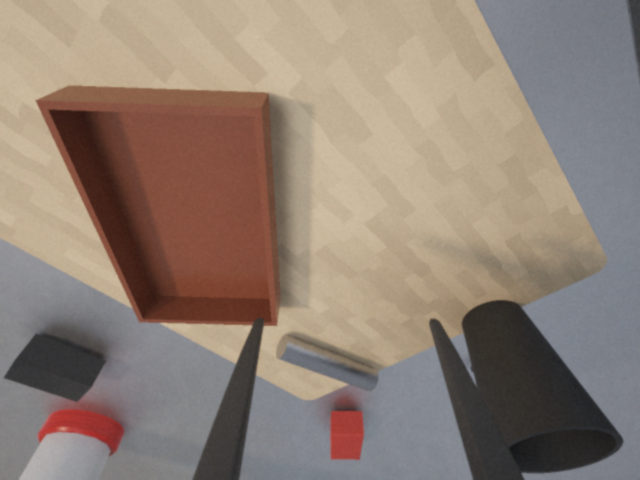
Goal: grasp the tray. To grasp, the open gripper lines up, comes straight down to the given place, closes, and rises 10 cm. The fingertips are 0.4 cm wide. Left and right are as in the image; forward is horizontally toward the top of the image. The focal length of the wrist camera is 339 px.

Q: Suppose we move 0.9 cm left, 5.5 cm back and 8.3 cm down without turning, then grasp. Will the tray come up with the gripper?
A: No.

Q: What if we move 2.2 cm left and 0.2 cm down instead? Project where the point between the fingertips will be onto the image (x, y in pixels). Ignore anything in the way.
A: (293, 315)

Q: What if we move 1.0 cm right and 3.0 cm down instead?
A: (363, 271)

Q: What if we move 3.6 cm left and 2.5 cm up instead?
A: (250, 376)

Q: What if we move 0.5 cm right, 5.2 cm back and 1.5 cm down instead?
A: (350, 359)
